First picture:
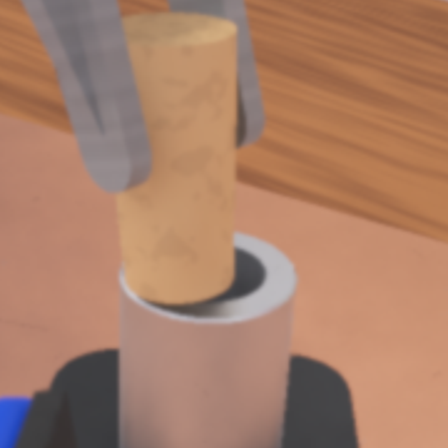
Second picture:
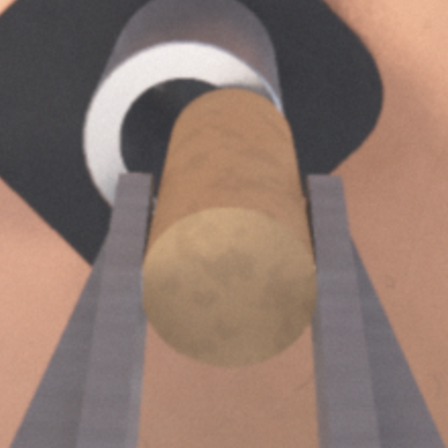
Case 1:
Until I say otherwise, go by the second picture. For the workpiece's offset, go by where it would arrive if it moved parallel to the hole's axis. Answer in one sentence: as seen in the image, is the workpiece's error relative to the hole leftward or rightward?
Its error is rightward.
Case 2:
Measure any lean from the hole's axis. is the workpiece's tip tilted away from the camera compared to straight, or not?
no
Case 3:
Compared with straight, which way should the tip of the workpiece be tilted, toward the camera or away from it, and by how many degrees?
Away from the camera, 6.0°
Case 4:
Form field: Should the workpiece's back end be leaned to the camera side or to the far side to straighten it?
The back end should be leaned 6.0° to the camera side.
